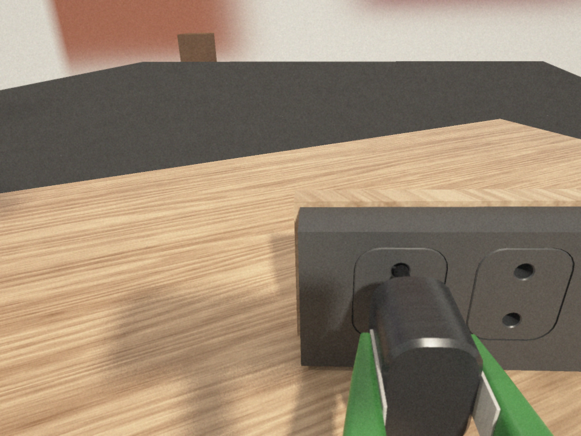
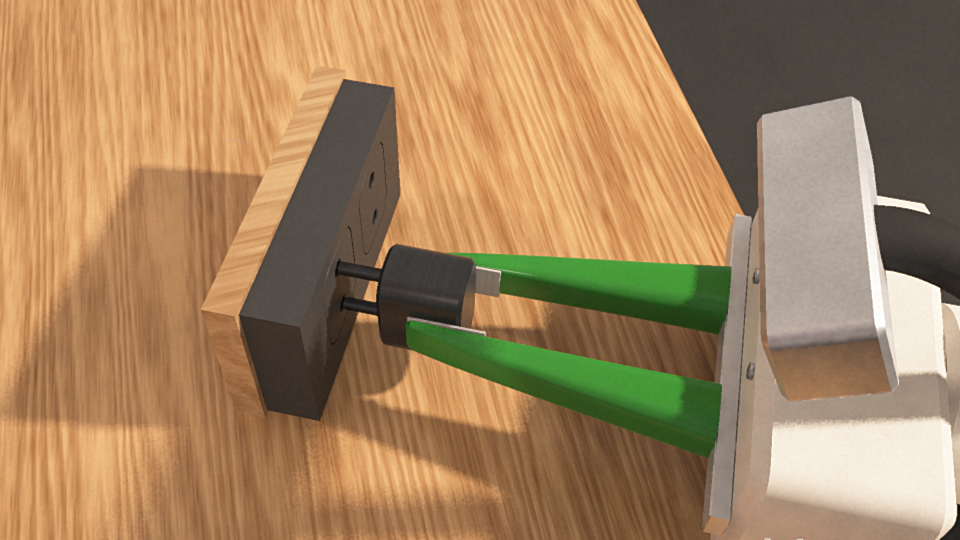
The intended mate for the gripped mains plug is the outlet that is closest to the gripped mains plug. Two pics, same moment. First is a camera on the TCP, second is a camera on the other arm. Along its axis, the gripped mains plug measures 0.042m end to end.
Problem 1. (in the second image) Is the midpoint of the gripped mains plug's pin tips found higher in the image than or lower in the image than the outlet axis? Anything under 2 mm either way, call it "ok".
ok
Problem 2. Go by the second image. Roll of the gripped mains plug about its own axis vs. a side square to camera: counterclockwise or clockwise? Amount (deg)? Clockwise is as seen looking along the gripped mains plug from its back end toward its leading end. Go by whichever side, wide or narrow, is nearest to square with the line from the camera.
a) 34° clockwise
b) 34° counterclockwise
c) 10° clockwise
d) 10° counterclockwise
a
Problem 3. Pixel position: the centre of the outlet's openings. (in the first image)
(397, 295)
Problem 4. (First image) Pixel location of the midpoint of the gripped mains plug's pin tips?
(398, 294)
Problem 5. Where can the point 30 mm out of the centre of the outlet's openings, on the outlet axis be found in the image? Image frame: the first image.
(417, 365)
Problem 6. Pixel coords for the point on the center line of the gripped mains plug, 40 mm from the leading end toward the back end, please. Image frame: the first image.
(426, 395)
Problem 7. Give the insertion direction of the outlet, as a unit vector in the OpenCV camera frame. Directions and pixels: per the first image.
[0.06, -0.44, 0.90]
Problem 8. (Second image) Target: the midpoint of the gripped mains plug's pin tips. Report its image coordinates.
(341, 285)
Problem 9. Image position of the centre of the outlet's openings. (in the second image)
(340, 286)
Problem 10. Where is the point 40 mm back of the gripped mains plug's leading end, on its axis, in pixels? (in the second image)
(462, 309)
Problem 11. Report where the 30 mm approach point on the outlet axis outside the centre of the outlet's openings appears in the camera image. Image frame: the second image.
(431, 304)
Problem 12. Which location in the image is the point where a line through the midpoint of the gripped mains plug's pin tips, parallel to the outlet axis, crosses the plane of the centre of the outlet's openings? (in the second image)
(340, 285)
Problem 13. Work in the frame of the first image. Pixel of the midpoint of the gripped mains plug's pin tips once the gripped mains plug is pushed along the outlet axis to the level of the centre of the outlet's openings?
(398, 294)
